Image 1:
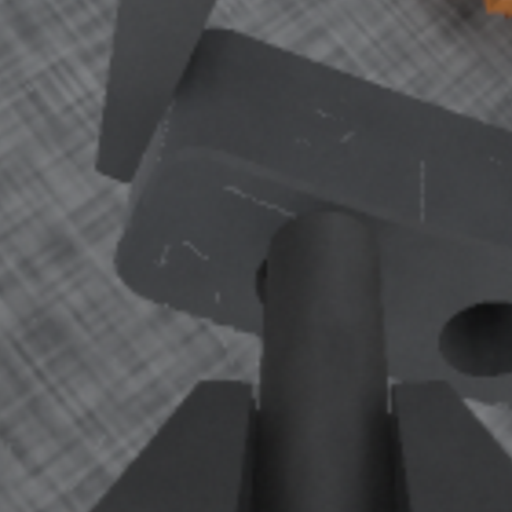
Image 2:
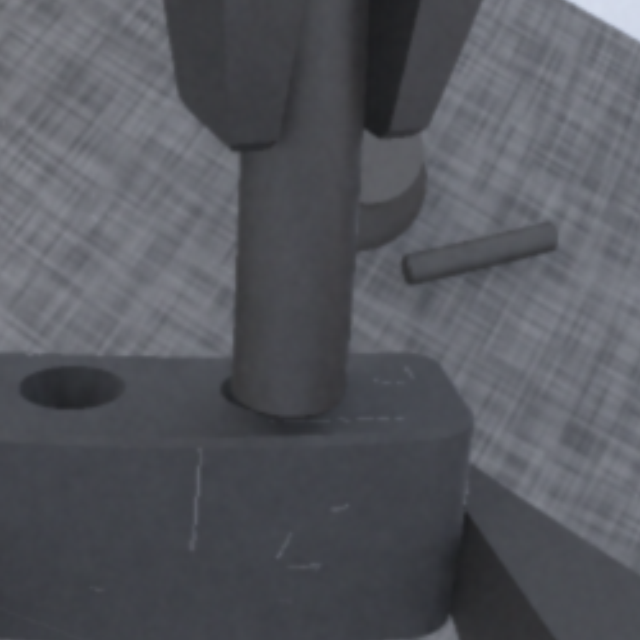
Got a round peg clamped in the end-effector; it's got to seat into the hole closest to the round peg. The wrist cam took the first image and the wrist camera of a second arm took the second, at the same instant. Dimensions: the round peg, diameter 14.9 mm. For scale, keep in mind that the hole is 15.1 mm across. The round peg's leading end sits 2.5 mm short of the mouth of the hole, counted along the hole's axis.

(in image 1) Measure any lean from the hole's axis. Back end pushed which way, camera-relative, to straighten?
Away from the camera.
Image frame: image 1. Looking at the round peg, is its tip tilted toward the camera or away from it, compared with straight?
away
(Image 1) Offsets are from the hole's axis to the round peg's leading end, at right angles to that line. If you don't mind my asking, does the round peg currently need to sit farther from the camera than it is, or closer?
farther
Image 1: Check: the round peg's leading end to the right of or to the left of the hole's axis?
right
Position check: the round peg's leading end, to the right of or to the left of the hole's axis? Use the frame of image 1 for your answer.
right
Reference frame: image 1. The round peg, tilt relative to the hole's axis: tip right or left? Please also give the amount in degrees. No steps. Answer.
0°
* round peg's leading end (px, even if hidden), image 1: (323, 252)
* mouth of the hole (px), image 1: (309, 284)
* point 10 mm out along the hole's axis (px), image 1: (308, 331)
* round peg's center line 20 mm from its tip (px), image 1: (323, 343)
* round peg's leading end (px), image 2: (288, 396)
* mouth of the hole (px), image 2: (273, 388)
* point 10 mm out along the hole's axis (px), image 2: (275, 323)
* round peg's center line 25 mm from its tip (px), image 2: (298, 217)
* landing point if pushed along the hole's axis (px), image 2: (287, 413)
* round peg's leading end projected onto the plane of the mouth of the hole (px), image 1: (323, 241)
